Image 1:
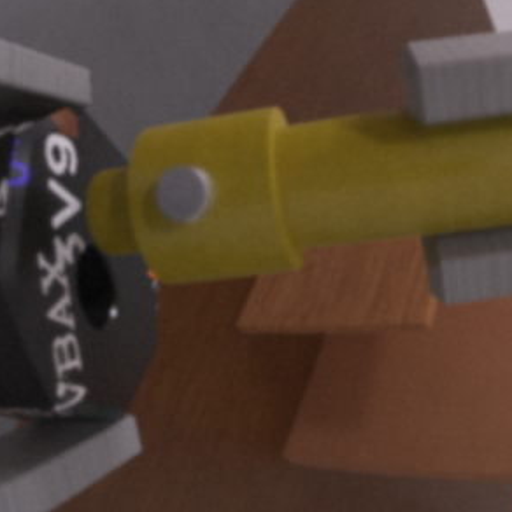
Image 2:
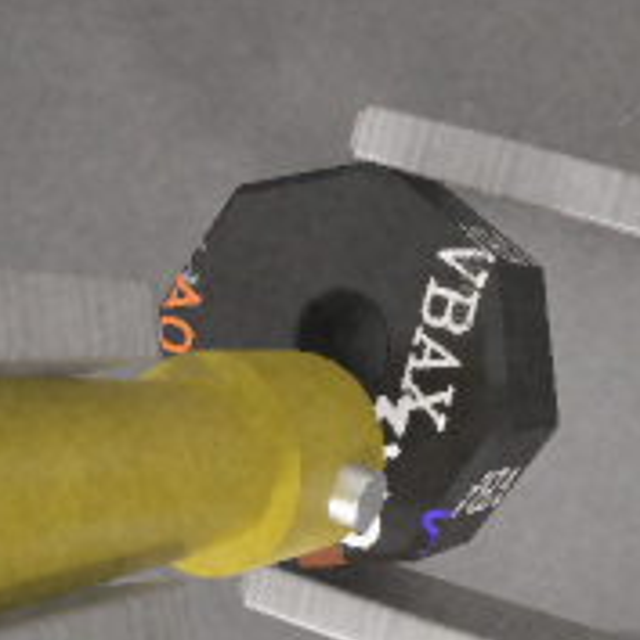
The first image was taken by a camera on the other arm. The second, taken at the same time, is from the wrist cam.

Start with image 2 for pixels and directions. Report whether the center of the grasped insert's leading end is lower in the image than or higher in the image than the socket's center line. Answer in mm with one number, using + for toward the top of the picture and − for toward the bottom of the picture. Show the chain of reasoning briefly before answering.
Tip at (332, 446), socket at (339, 344)
Gap along the axis ≈ 5.3 mm
Pushed straight in, it lands at (356, 442)
Its miss has a component of 99.1 px toward the bottom of the picture
Scale that way ≈ 9.3 px/mm
Offset = 99.1 / 9.3 = 10.7 mm
So: -10.7

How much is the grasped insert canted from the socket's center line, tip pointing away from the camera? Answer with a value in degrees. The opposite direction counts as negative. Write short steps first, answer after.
If it were straight, the grasped insert would be seen about 30° from end-on
It's seen about 28° from end-on
Its rear end leans 30 - 28 = 2° nearer to the camera, so its tip points further from the camera
So: 2
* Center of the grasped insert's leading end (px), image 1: (106, 213)
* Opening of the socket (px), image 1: (97, 286)
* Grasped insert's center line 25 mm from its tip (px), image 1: (293, 187)
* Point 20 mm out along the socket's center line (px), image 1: (233, 270)
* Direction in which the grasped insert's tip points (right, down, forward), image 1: [-0.99, 0.14, 0.06]
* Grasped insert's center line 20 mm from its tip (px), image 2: (229, 460)
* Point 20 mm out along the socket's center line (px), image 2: (236, 344)
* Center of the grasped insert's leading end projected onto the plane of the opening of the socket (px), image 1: (71, 218)
